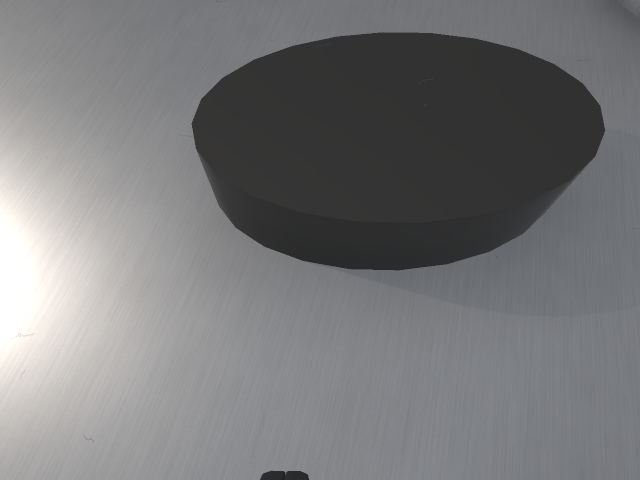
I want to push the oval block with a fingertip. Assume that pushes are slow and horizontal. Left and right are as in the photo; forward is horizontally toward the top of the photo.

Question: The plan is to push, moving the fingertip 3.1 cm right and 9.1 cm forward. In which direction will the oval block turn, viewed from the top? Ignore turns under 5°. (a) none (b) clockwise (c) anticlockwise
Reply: a

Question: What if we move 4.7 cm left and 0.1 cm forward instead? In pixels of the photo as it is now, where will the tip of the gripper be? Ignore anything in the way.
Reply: [115, 472]
